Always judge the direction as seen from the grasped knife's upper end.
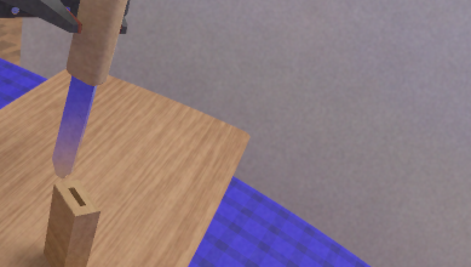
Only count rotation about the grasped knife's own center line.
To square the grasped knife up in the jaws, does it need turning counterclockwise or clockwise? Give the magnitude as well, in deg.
clockwise, 29 degrees
